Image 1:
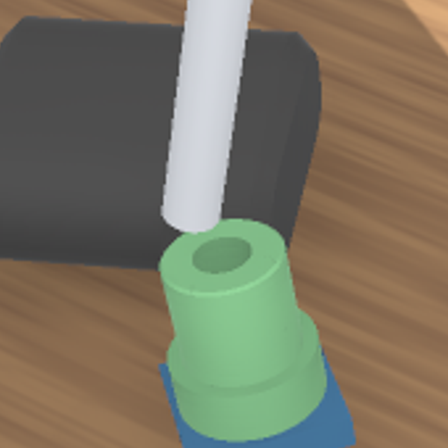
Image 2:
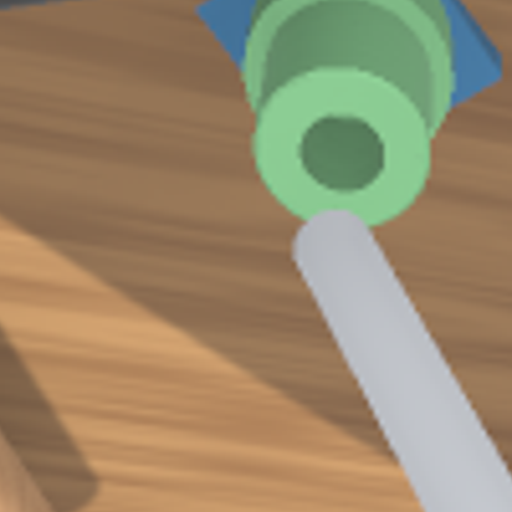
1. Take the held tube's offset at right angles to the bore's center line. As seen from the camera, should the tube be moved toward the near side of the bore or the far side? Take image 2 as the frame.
near
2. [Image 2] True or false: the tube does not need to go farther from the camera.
True
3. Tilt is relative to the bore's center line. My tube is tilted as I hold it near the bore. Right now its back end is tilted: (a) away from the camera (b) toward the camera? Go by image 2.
b
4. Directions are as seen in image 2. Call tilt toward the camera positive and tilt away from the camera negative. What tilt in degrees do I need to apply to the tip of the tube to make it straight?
+3.5°
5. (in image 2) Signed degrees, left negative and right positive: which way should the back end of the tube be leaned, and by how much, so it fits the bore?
-16.9°
